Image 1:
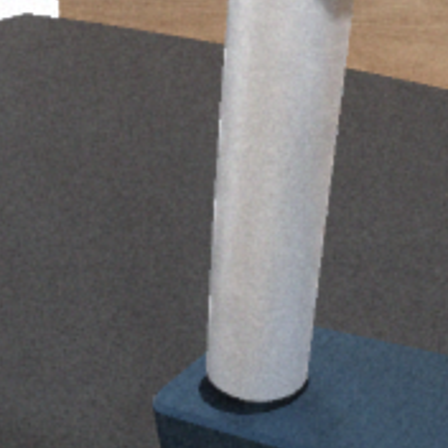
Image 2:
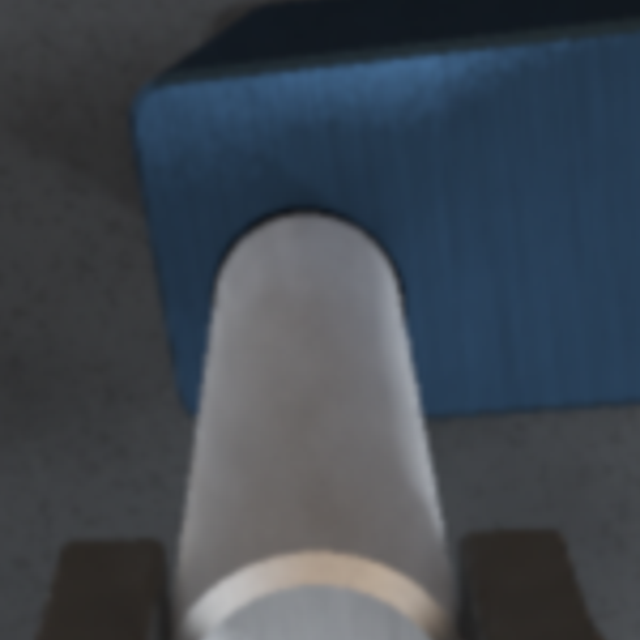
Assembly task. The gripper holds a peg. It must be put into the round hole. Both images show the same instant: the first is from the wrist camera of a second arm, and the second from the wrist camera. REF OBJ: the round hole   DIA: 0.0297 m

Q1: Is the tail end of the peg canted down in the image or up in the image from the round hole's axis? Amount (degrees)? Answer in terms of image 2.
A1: up, 1°
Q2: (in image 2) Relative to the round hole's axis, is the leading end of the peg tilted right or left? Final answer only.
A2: left
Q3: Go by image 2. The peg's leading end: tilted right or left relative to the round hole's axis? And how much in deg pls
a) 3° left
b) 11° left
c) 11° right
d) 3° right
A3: b
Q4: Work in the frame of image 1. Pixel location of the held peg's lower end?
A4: (256, 374)
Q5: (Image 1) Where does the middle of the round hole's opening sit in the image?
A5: (253, 383)
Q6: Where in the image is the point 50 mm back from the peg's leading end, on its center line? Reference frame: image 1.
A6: (270, 208)
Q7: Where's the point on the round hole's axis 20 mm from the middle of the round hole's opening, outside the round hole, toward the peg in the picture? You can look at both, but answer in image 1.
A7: (246, 317)
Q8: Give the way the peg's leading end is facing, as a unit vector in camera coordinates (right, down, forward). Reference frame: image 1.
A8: [-0.13, 0.81, 0.57]
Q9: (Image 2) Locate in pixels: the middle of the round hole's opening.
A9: (308, 304)
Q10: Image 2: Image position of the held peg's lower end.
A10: (306, 301)
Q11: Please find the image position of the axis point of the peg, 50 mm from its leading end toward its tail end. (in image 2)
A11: (309, 413)
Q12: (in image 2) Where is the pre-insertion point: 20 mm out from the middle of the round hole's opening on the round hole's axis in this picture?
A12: (281, 345)
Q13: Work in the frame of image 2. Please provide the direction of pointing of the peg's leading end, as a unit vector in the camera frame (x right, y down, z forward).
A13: [-0.02, -0.40, 0.92]
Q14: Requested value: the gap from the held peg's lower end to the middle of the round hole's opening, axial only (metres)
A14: 0.002 m
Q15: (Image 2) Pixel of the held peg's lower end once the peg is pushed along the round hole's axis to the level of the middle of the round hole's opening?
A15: (309, 297)
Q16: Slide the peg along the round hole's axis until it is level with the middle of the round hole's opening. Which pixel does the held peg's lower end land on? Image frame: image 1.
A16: (257, 381)
